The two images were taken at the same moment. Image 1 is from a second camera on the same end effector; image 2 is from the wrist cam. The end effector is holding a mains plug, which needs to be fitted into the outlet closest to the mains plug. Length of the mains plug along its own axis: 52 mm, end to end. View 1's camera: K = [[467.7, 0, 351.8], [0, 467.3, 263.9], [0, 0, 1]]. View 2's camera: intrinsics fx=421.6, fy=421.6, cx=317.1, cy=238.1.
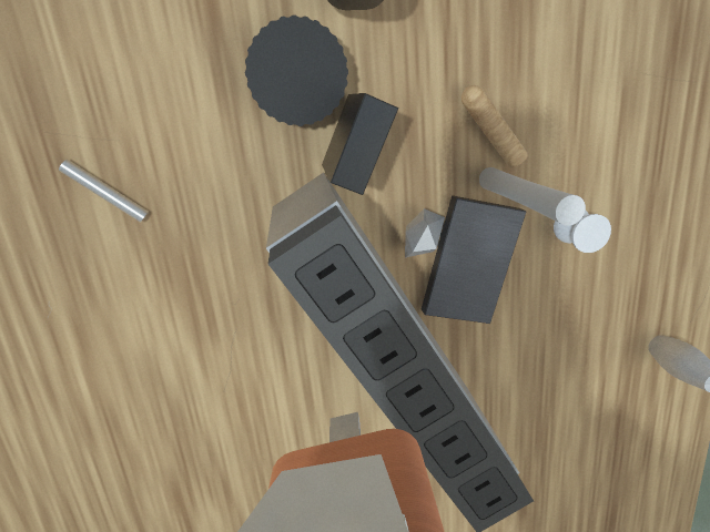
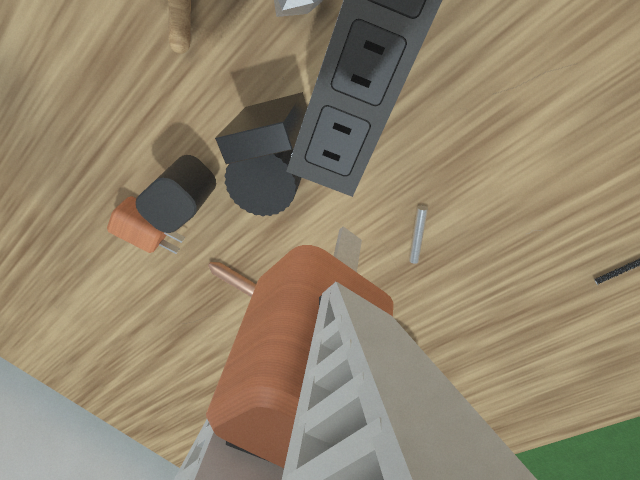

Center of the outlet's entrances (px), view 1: (335, 284)
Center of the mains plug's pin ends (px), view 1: (351, 442)
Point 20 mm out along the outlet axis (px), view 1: (341, 306)
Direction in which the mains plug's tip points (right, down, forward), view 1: [-0.03, -0.20, 0.98]
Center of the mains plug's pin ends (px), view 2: (335, 246)
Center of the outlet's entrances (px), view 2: (336, 142)
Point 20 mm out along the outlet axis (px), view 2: (331, 160)
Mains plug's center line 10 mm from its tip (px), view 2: (329, 273)
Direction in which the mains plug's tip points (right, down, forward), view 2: [0.18, -0.66, 0.73]
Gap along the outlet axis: 79.0 mm
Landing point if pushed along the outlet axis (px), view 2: (354, 141)
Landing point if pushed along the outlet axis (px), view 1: (326, 300)

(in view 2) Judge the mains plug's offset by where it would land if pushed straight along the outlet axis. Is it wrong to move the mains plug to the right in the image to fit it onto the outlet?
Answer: Yes

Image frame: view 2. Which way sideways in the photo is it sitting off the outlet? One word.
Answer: right

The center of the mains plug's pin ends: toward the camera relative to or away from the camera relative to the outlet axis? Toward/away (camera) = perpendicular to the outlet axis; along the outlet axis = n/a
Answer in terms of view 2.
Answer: Toward

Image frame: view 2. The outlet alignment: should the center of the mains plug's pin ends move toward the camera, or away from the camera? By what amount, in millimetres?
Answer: Away, 2.2 mm

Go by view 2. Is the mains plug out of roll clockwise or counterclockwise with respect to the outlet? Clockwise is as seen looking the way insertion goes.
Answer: Clockwise

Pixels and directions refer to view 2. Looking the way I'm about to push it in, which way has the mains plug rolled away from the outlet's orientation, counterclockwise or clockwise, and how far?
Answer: Clockwise, 20°.

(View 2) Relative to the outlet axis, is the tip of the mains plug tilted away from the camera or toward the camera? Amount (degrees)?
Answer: Toward, 9°

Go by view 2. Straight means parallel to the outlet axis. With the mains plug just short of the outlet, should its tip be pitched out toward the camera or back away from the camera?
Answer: Back away from the camera

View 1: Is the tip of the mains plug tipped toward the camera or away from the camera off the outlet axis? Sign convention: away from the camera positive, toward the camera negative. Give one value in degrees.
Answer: +9

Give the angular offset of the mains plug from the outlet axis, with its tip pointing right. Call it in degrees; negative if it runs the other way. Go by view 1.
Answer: +4
